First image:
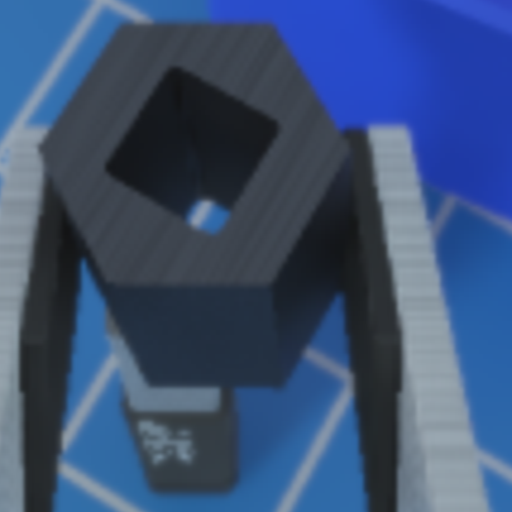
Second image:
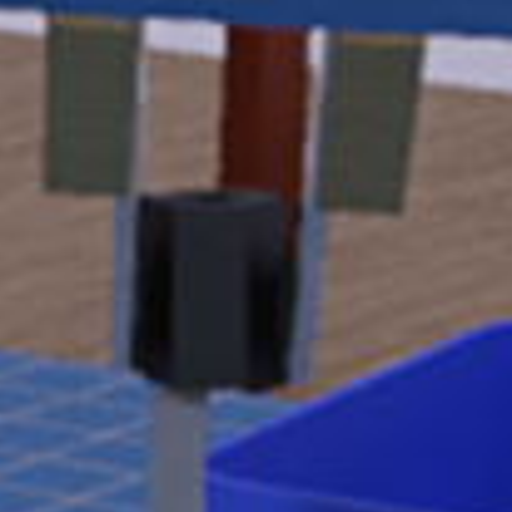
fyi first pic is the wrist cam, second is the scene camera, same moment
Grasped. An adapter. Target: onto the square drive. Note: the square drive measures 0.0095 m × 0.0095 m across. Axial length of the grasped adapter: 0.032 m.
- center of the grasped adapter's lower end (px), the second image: (212, 381)

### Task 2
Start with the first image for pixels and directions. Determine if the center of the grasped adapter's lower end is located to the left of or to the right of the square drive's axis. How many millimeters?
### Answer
5.3 mm right

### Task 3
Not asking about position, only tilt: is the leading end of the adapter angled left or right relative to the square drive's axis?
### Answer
right

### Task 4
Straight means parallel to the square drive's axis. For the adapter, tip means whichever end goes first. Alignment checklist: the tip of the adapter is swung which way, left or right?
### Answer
right
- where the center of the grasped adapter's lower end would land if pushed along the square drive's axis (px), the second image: (211, 396)

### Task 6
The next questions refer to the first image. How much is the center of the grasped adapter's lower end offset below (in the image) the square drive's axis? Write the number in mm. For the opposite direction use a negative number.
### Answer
-0.4
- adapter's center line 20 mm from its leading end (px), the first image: (203, 198)
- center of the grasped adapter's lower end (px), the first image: (218, 271)
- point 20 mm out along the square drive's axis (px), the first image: (148, 224)
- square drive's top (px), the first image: (159, 283)
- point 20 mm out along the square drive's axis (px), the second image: (184, 280)

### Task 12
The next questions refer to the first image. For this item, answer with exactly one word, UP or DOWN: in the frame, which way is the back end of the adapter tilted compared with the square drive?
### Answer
UP

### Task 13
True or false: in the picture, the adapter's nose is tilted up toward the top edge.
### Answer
False
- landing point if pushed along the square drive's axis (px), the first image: (219, 278)

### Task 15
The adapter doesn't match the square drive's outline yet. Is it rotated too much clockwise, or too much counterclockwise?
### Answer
It's rotated too much clockwise.
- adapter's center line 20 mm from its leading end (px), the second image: (212, 264)
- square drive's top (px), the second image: (179, 395)
